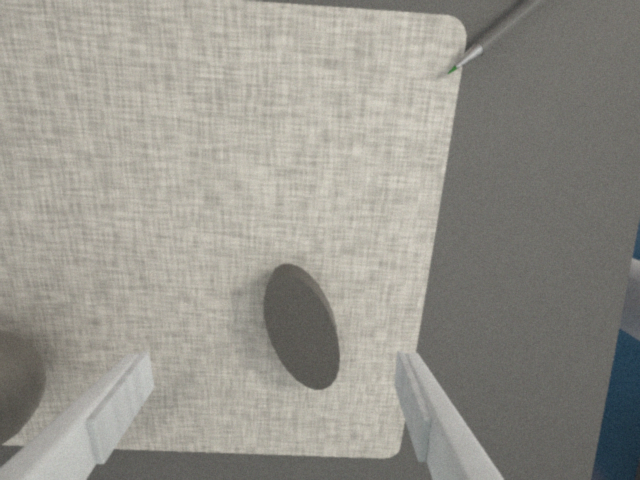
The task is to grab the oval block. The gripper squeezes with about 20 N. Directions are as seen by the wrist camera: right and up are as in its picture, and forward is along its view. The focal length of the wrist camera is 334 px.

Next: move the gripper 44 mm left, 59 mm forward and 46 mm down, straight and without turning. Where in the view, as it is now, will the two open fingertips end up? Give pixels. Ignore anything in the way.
(124, 413) and (288, 412)

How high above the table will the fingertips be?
32 mm

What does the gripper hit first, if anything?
Nothing

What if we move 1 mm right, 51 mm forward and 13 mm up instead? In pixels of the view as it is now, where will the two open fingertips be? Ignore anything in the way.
(203, 305) and (374, 305)

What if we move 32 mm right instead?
(240, 369) and (482, 368)
